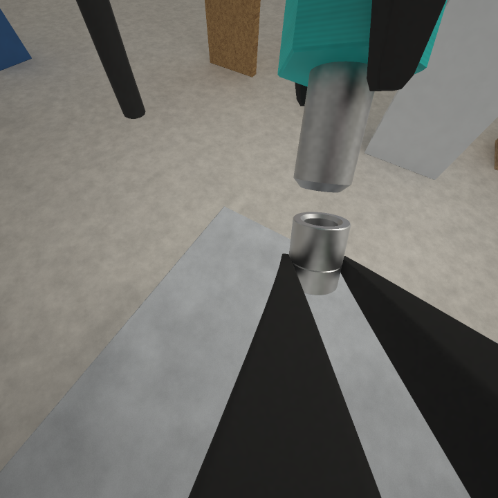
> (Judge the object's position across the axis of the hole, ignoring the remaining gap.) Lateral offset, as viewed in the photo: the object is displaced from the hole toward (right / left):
Left
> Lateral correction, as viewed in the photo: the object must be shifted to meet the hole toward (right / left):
Right
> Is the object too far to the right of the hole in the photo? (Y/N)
N
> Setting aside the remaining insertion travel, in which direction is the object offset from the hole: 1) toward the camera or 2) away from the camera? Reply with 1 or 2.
1
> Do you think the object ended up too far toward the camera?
Yes
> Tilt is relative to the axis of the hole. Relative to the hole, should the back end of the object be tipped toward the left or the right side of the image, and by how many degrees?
Toward the left side, 2 degrees
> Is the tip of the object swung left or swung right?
It's swung left.
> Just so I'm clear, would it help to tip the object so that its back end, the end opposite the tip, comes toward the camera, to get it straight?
Yes
